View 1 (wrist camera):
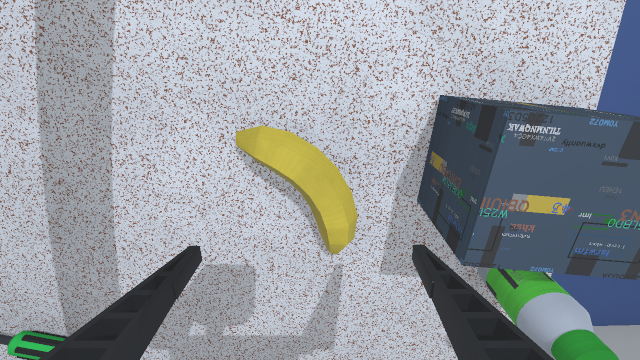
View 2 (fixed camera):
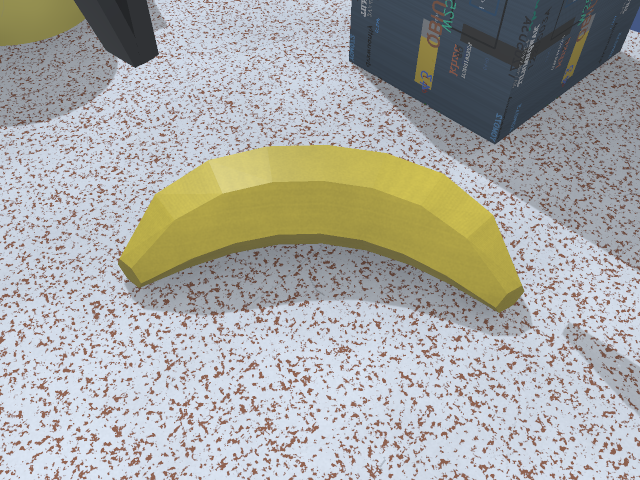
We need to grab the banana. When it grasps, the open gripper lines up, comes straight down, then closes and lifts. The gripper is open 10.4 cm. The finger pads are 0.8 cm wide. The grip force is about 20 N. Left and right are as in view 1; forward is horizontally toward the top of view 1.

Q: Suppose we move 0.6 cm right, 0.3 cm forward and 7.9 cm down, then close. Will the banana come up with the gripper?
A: No.

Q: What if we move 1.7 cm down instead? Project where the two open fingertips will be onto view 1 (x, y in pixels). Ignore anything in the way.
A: (213, 234) and (403, 233)

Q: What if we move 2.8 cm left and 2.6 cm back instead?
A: (155, 293) and (352, 293)

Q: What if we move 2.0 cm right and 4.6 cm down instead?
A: (260, 211) and (423, 210)

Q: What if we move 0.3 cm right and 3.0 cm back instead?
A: (215, 301) and (412, 300)
